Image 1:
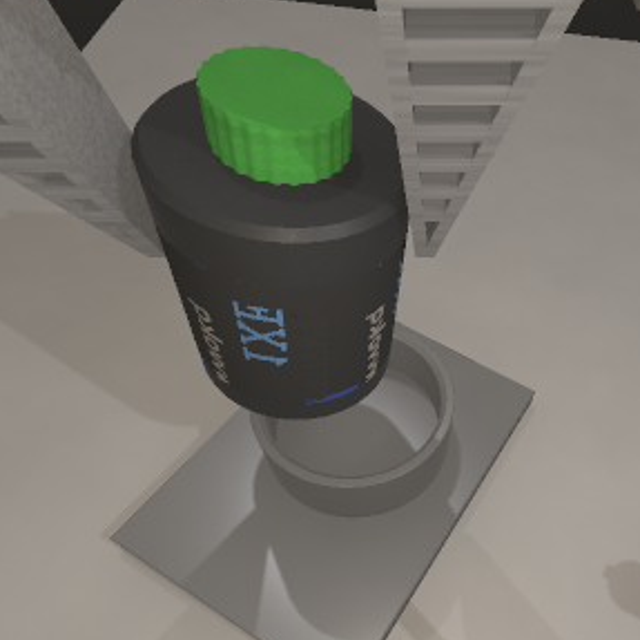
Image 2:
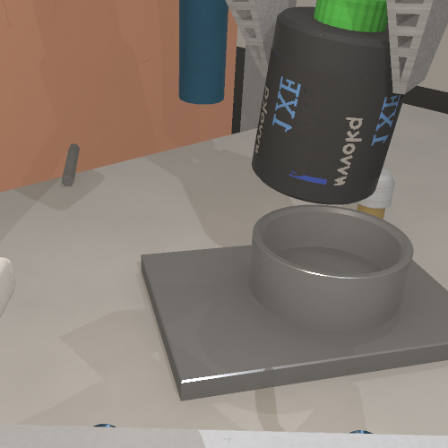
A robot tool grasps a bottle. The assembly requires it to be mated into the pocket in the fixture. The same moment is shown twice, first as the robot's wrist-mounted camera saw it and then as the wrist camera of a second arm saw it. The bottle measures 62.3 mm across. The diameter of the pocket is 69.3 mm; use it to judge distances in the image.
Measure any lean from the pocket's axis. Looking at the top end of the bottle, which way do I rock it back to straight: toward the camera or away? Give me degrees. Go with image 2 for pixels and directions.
Away from the camera, 3°
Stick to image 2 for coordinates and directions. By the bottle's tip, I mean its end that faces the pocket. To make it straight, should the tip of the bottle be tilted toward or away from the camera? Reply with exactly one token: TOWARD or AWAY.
TOWARD
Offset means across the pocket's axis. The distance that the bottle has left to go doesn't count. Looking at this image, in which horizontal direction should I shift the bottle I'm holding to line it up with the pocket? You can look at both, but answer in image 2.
To the right.
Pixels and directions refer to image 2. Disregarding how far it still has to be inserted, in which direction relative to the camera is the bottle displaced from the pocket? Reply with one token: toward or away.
away
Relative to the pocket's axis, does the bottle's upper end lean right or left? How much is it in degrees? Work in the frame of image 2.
Right, 6 degrees
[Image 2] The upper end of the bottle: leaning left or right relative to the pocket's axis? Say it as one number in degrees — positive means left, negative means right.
-6
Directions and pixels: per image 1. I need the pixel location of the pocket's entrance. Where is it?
(354, 394)
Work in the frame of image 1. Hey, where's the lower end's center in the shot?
(299, 346)
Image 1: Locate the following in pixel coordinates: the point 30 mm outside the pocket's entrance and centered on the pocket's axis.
(346, 344)
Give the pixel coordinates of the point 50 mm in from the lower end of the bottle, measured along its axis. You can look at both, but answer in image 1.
(289, 225)
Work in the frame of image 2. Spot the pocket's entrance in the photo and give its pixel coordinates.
(331, 236)
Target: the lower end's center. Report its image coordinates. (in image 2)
(312, 176)
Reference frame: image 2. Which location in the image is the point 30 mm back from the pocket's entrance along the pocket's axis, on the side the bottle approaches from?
(340, 180)
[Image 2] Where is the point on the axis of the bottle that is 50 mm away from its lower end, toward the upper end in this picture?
(336, 76)
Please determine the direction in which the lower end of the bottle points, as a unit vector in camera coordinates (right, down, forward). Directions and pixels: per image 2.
[-0.13, 0.83, 0.54]
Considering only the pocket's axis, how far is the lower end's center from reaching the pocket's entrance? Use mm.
27.3 mm
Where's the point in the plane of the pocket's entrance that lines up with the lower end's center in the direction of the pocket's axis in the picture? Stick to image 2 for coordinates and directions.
(306, 225)
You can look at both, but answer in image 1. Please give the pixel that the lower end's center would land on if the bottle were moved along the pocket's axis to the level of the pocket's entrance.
(311, 391)
